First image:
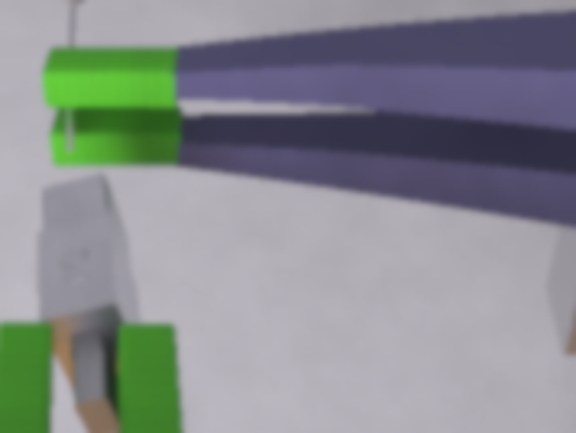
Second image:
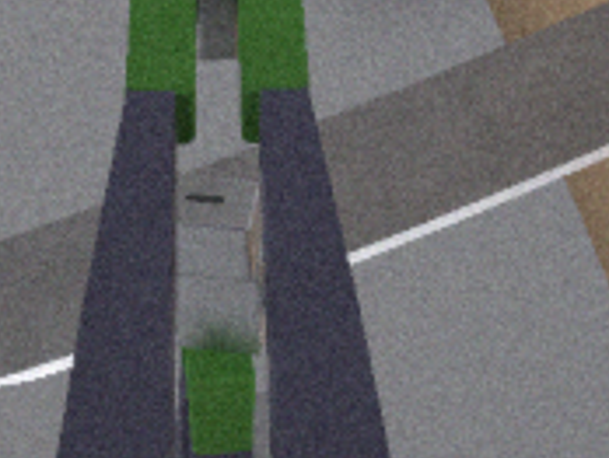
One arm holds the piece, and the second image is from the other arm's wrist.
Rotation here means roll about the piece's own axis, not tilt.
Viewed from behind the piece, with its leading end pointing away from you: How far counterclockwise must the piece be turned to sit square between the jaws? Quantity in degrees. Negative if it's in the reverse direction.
-17
